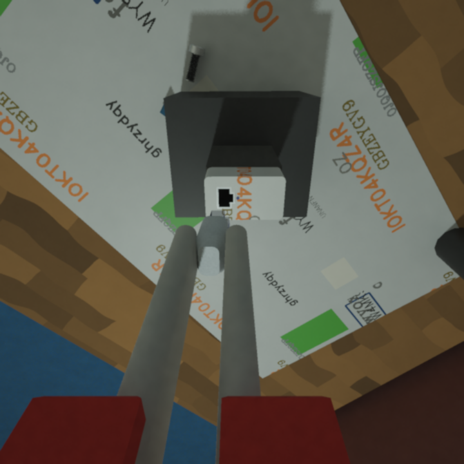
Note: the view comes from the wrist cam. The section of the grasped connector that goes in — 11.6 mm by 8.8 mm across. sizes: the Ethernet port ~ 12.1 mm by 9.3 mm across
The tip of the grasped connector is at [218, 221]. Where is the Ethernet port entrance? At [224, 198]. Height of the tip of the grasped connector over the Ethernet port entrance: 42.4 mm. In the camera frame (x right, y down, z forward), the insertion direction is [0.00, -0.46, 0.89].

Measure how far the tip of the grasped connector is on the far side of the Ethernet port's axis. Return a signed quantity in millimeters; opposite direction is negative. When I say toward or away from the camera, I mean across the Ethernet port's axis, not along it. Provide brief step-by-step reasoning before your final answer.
Leading end at [218, 221], Ethernet port at [224, 198]
Gap along the axis ≈ 42.4 mm
Pushed straight in, it lands at [221, 191]
Its miss has a component of 6.2 px to the near side
Scale that way ≈ 1.51 px/mm
Offset = 6.2 / 1.51 = 4.1 mm
=> -4.1
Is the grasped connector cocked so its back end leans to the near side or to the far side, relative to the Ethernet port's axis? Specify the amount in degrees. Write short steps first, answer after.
If it were straight, the grasped connector would be seen about 26° from end-on
It's seen about 23° from end-on
Its back end leans 26 - 23 = 3° to the near side, so its leading end points to the far side
=> near side, 3°
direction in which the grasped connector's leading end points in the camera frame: [0.05, -0.42, 0.91]
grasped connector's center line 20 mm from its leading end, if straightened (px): [216, 240]
